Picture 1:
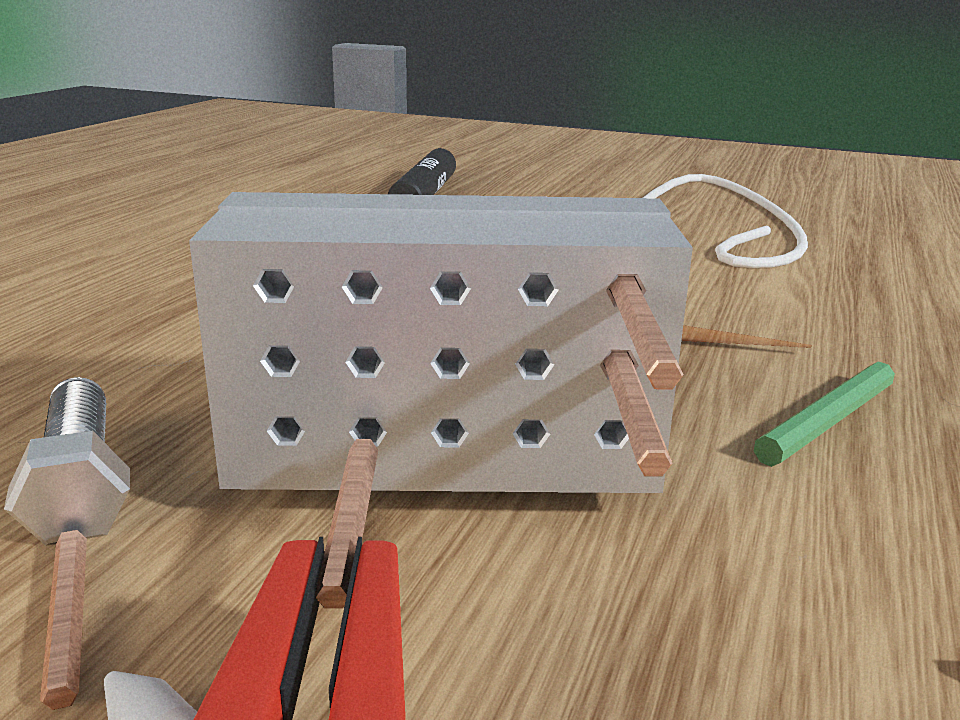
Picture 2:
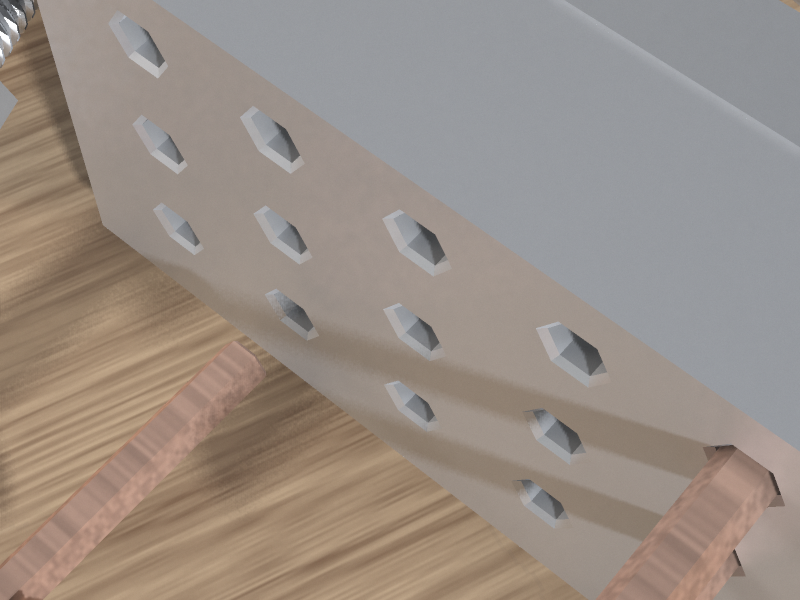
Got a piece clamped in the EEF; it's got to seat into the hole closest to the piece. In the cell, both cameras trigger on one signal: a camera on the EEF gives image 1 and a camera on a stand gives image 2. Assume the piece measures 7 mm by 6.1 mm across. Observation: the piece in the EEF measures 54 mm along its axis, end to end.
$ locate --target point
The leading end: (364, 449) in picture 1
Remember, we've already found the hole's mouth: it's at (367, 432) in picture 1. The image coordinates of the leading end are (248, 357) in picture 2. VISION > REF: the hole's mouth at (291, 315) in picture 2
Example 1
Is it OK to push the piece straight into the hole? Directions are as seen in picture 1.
Yes. It's lined up and straight, so slide it straight in.
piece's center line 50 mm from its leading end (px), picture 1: (335, 582)
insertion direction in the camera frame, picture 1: [-0.01, -0.41, 0.91]
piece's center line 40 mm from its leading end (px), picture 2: (17, 586)
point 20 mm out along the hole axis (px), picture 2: (184, 421)
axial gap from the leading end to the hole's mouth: 8 mm
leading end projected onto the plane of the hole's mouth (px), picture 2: (291, 315)
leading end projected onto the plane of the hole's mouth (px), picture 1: (367, 432)
